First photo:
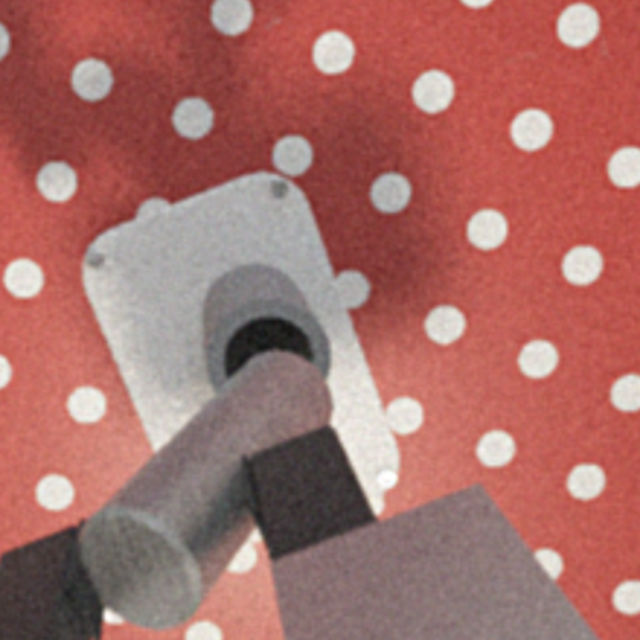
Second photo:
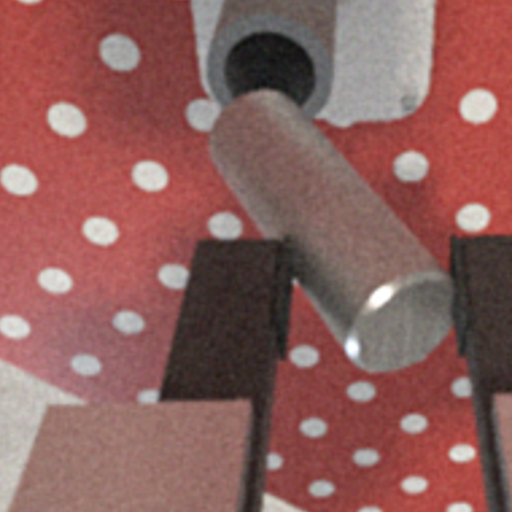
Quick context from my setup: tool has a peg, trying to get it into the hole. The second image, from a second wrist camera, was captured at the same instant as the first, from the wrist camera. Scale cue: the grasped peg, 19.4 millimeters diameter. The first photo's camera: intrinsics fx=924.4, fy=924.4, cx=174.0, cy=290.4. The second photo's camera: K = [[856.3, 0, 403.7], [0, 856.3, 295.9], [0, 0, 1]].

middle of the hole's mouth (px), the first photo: (268, 360)
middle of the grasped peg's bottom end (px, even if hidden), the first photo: (285, 397)
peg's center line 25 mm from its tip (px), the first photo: (232, 459)
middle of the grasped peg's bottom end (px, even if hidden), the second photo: (255, 134)
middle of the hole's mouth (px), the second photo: (270, 75)
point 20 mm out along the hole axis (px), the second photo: (261, 122)
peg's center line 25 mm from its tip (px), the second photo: (311, 205)
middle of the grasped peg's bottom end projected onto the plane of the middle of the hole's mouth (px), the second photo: (265, 74)
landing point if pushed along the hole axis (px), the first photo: (272, 359)

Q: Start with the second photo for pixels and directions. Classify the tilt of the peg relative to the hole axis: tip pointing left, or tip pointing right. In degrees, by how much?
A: 27.6° left

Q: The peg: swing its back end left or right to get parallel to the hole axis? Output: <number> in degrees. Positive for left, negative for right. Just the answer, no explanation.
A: 27.6

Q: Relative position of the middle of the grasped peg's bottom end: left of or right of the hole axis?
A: left

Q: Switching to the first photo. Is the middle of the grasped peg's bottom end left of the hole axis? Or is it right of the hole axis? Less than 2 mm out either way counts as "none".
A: none
